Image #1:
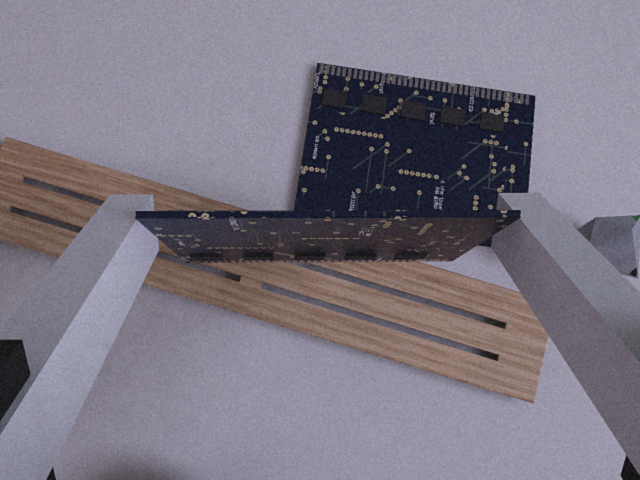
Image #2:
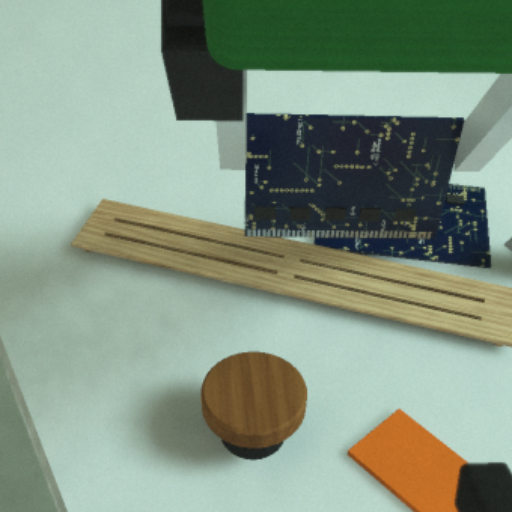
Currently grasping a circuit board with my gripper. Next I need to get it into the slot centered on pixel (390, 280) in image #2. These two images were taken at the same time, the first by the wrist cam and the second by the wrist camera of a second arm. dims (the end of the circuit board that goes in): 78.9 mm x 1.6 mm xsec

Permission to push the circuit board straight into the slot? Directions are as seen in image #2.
Not yet. Roll the circuit board 17° clockwise, as seen from its back end. Move the circuit board 2.36 cm right and 0.21 cm towards the camera. Then push it straight in.
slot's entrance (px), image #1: (388, 290)
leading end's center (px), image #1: (320, 259)
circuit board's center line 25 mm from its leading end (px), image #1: (323, 243)
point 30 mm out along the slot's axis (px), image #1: (404, 276)
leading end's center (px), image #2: (340, 236)
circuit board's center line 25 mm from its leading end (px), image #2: (346, 188)
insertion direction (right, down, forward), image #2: [-0.04, 0.68, 0.73]
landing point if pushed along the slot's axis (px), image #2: (336, 268)
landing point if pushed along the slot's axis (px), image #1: (318, 269)

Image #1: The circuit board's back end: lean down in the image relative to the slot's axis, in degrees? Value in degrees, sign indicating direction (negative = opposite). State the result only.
+1
